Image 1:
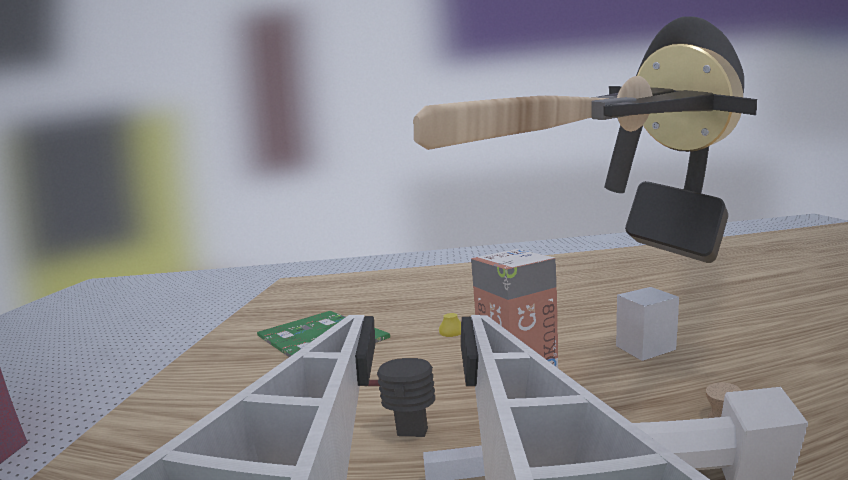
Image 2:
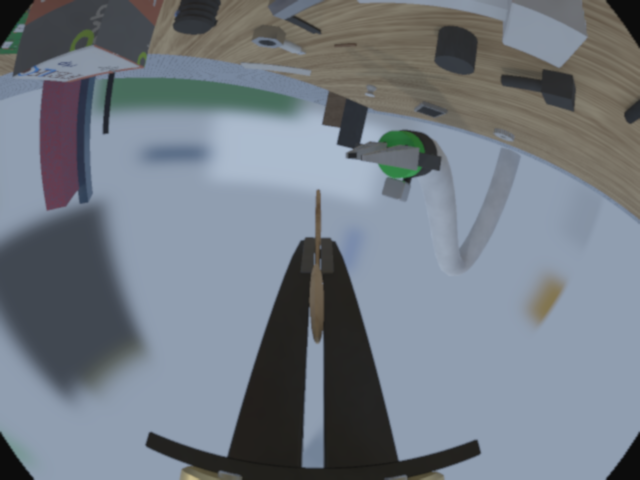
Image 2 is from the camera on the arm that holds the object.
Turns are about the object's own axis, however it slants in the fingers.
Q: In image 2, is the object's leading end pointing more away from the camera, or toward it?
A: away

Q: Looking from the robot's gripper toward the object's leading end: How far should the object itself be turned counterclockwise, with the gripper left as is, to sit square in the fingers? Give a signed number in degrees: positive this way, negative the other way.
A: -5
